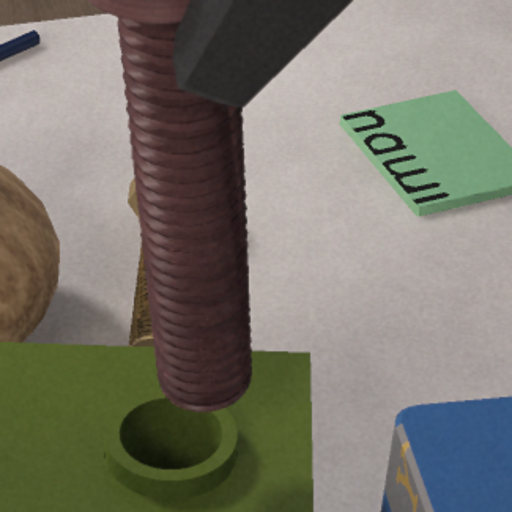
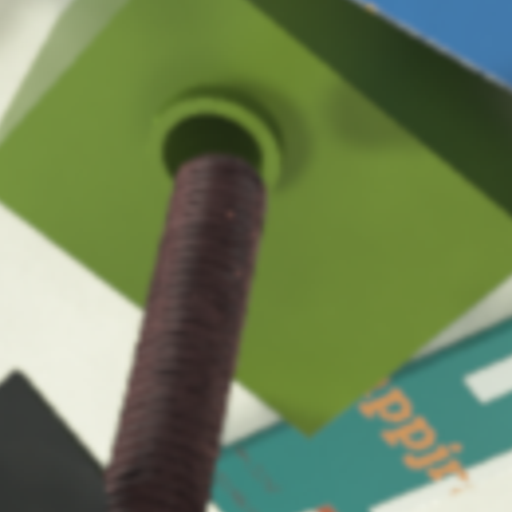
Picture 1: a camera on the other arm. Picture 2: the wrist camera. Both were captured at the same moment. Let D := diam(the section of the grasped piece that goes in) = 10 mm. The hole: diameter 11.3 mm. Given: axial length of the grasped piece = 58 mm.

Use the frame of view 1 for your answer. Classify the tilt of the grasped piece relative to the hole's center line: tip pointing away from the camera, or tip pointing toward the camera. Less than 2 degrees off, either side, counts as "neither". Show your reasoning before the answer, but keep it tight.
If it were straight, the grasped piece would be seen about 48° from end-on
It's seen about 41° from end-on
Its rear end leans 48 - 41 = 7° toward the camera, so its tip points away from the camera
So: away
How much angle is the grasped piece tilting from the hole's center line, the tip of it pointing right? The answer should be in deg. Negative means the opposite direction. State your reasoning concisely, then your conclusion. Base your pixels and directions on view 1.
Tip at (205, 378)
30 mm back along its center line: (188, 157)
If it were straight, that would be at (212, 130)
The difference has a component of 23.9 px left
At about 11.27 px/mm, that's 23.9 / 11.27 = 2.1 mm
Its rear end leans asin(2.1 / 30) = 4° that way, so its tip points right
So: 4
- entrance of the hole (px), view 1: (170, 432)
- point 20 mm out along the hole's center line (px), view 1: (171, 289)
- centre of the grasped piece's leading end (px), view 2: (221, 189)
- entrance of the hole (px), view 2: (212, 158)
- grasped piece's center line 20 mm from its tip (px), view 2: (191, 327)
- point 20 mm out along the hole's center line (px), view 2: (170, 266)
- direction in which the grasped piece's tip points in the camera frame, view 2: [0.16, -0.72, 0.68]
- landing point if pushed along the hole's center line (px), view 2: (239, 142)
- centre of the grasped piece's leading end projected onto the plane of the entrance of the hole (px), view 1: (203, 439)
